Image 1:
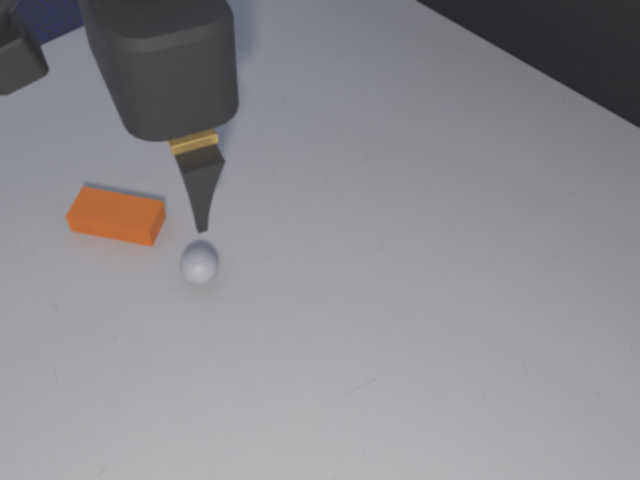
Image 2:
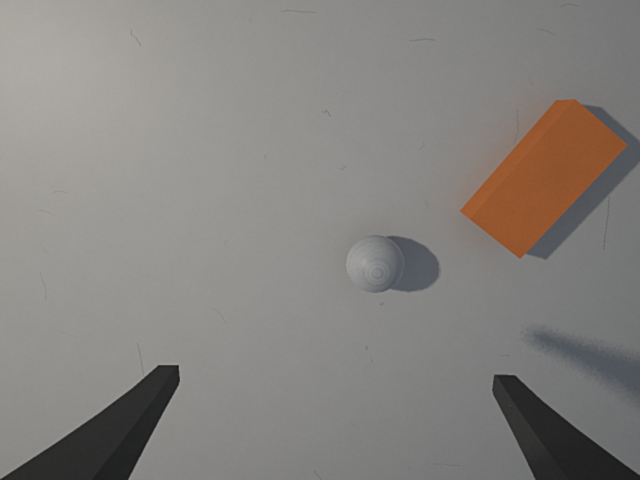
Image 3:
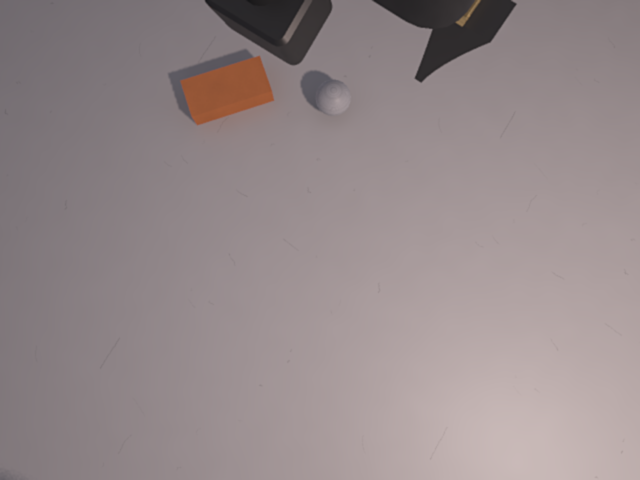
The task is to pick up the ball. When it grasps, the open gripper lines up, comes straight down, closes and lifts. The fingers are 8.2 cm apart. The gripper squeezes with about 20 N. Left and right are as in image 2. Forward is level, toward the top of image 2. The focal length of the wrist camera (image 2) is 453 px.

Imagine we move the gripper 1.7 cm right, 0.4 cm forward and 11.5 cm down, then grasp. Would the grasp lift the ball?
No

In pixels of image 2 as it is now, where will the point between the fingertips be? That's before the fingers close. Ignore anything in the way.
(369, 243)

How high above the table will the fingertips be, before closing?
2.1 cm
